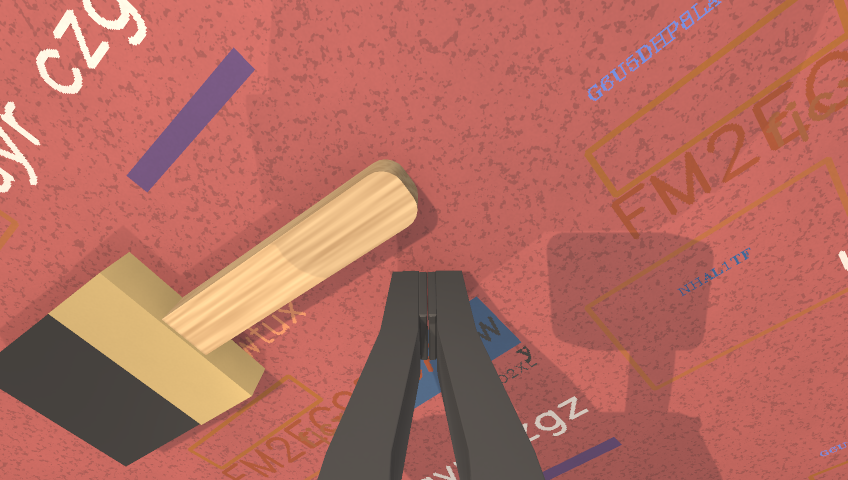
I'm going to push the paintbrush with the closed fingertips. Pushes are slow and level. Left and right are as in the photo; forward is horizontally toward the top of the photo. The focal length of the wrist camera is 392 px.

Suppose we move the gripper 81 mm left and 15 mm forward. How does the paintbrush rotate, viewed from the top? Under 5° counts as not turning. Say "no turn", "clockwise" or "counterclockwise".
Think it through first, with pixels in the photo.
The push goes from [427, 294] to [168, 253].
In the photo, it goes mostly left.
The center of mass is at [175, 338]. Projected to the push's height, it's at [178, 334].
The push's line passes above the center of mass.
Pushing left, above the center of mass, turns it counterclockwise.
Answer: counterclockwise
